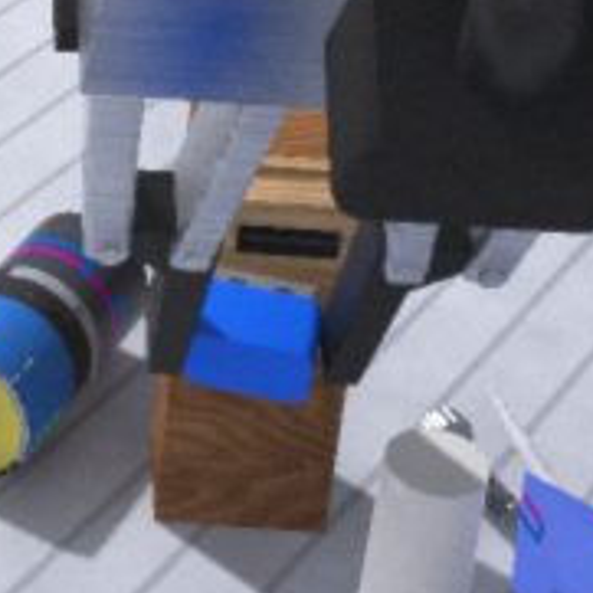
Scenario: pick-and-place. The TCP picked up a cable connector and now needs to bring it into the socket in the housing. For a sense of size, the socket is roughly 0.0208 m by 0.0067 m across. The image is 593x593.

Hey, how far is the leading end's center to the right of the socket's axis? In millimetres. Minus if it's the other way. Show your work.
Leading end at x=260, y=289, socket at x=288, y=242
Gap along the axis ≈ 13.1 mm
Pushed straight in, it lands at x=255, y=249
Its miss has a component of 33.5 px to the left
Scale that way ≈ 5.07 px/mm
Offset = 33.5 / 5.07 = 6.6 mm
So: -6.6

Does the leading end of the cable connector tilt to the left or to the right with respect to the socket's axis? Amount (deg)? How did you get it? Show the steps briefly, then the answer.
Leading end at x=260, y=289
20 mm back along its center line: x=251, y=345
If it were straight, that would be at x=268, y=354
The difference has a component of 15.8 px to the left
At about 5.4 px/mm, that's 15.8 / 5.4 = 2.9 mm
Its back end leans asin(2.9 / 20) = 8° that way, so its leading end points to the right
So: Right, 8 degrees

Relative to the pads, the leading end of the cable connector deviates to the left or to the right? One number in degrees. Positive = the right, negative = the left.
13

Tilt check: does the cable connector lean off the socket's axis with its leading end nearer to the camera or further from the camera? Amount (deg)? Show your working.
Leading end at x=260, y=289
20 mm back along its center line: x=251, y=345
If it were straight, that would be at x=268, y=354
The difference has a component of 9.4 px nearer to the camera
At about 4.4 px/mm, that's 9.4 / 4.4 = 2.1 mm
Its back end leans asin(2.1 / 20) = 6° that way, so its leading end points further from the camera
So: Further, 6 degrees
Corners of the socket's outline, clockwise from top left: x=237, y=224, x=343, y=231, x=338, y=260, x=234, y=252
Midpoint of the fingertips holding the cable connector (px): x=251, y=348
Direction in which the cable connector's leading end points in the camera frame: [0.19, -0.32, 0.93]
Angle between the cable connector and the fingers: 64 degrees
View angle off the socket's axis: 35 degrees
